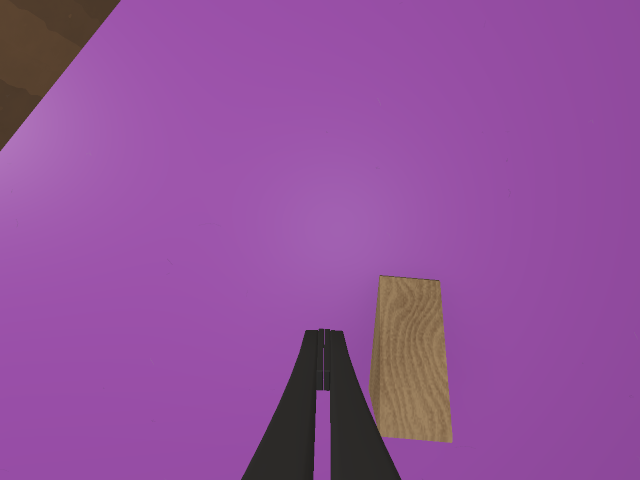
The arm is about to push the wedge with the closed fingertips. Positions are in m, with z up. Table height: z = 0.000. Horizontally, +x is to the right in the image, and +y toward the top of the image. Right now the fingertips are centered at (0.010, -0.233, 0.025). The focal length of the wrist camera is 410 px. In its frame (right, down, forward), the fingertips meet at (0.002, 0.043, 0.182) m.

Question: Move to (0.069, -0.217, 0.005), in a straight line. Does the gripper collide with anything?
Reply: Yes.

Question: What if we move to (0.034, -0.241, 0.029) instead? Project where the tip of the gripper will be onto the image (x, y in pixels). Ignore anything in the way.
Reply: (380, 360)

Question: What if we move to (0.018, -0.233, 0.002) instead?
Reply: (339, 323)

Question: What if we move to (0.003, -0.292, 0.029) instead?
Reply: (309, 468)
